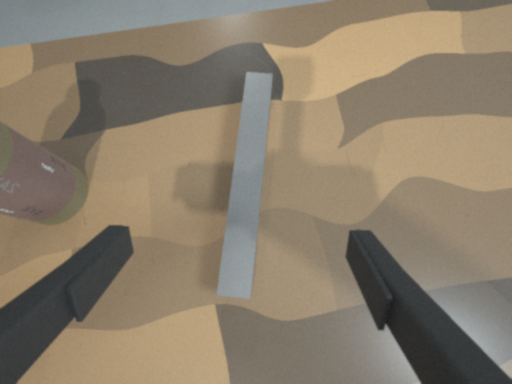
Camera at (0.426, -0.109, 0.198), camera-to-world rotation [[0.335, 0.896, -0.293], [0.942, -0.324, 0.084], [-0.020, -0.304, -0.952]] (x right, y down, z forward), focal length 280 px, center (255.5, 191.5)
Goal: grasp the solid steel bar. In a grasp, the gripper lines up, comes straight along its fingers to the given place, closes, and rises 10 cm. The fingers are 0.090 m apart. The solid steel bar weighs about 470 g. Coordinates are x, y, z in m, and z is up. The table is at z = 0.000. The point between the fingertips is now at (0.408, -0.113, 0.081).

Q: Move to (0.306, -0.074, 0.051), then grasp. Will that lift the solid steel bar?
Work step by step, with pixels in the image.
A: Open fingertips: (179, 75) and (320, 75)
Their height above the table: 0.051 m
Way in: clear.
Between the pads: nothing. They close 0.038 m short of it.
Answer: No

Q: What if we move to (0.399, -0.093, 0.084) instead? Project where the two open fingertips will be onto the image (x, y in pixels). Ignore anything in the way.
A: (170, 203) and (383, 206)

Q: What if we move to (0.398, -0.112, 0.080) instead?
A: (131, 215) and (339, 219)

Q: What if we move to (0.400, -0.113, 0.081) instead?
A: (128, 221) and (338, 225)

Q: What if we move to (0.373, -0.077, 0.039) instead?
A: (208, 173) and (357, 175)
